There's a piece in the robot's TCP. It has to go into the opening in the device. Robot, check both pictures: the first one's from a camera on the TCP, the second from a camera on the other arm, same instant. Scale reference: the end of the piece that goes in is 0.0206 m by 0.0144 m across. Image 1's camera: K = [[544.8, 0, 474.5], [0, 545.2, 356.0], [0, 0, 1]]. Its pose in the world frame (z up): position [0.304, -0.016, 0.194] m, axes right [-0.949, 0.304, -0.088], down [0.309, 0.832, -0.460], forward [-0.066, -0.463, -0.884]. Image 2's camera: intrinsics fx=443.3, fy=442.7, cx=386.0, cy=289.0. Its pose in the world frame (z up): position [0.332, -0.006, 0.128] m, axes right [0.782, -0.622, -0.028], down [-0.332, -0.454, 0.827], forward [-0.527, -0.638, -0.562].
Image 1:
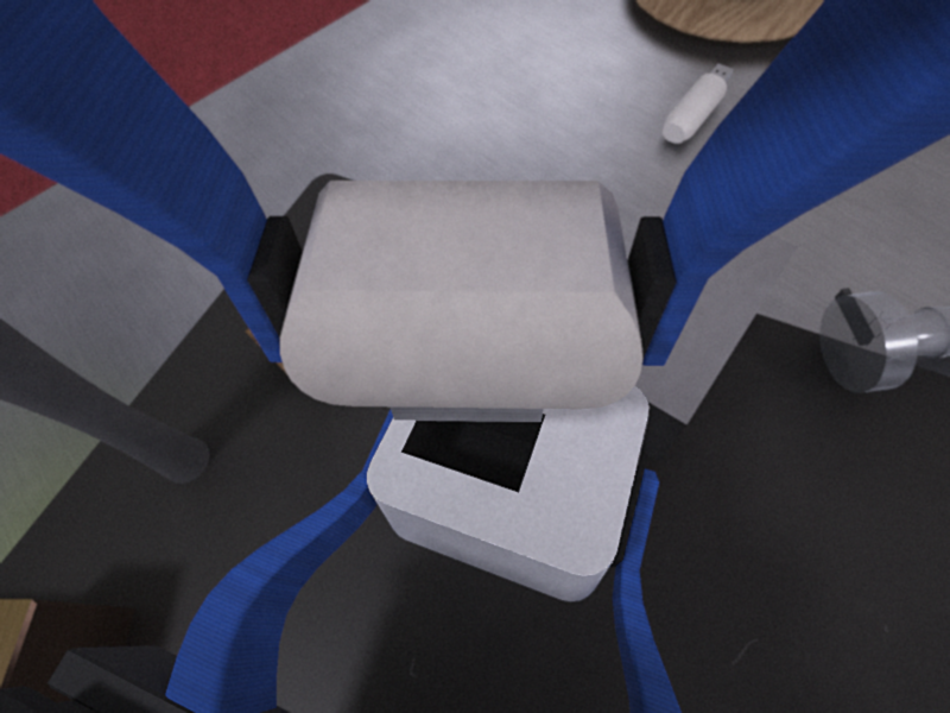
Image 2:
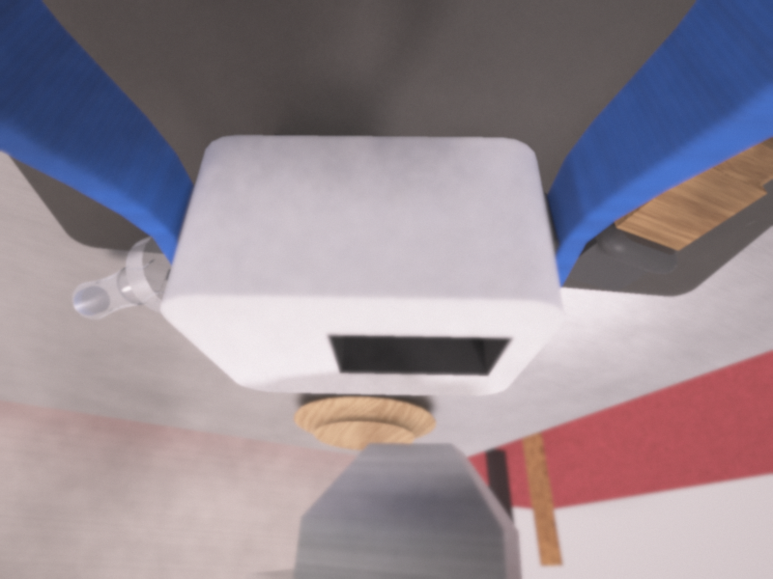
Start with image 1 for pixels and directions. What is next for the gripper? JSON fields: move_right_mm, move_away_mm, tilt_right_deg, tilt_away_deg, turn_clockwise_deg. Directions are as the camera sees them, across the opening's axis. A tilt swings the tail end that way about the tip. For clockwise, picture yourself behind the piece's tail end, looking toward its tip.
{"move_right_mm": 0.0, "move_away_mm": 0.0, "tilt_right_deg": -2, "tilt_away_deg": 1, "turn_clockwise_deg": 19}
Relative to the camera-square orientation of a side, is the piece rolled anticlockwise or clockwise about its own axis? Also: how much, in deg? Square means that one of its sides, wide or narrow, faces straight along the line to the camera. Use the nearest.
Clockwise, 5°
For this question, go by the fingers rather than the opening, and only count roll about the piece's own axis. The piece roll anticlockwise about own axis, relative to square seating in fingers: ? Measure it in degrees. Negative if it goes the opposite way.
0
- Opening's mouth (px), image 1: (474, 433)
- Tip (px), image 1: (470, 402)
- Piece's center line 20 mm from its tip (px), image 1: (466, 328)
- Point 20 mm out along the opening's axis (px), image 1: (466, 373)
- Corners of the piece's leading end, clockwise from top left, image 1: (441, 383), (500, 384), (500, 421), (439, 421)
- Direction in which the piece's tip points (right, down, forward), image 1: [0.02, 0.54, 0.84]
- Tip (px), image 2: (417, 447)
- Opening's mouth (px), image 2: (416, 357)
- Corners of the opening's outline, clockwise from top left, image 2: (329, 335), (511, 338), (486, 375), (341, 372)
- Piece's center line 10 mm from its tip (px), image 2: (415, 545)
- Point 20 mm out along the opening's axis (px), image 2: (418, 532)
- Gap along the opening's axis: 11.2 mm
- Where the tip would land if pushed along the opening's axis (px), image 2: (416, 357)
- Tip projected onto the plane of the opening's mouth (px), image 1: (474, 433)
